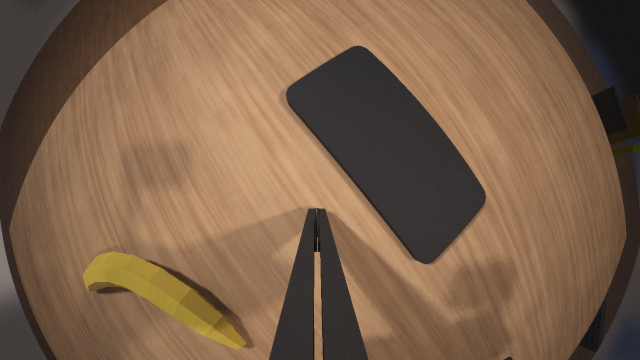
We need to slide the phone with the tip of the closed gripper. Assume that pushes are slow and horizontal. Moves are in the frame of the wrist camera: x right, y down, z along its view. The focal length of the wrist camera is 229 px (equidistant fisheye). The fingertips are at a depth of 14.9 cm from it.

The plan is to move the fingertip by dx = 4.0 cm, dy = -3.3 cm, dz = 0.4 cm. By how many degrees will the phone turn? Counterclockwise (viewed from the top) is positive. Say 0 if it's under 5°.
0
